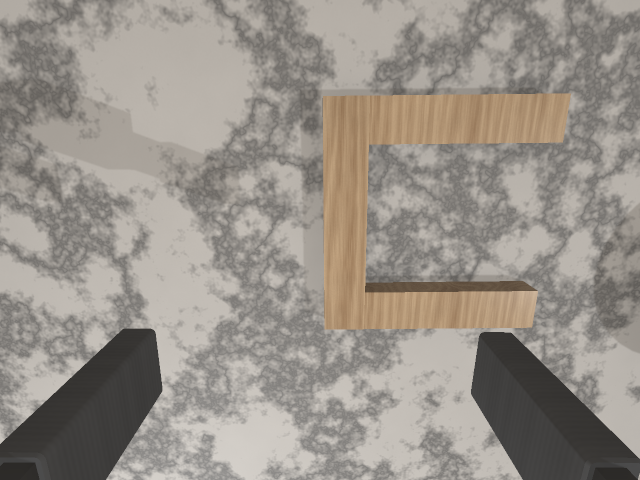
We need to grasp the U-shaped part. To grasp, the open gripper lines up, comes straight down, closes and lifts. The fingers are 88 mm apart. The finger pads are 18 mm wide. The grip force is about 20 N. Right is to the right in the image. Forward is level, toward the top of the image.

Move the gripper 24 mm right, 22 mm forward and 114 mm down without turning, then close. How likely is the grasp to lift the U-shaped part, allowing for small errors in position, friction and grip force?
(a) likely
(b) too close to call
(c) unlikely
a

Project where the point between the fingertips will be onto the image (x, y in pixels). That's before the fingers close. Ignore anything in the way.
(360, 211)
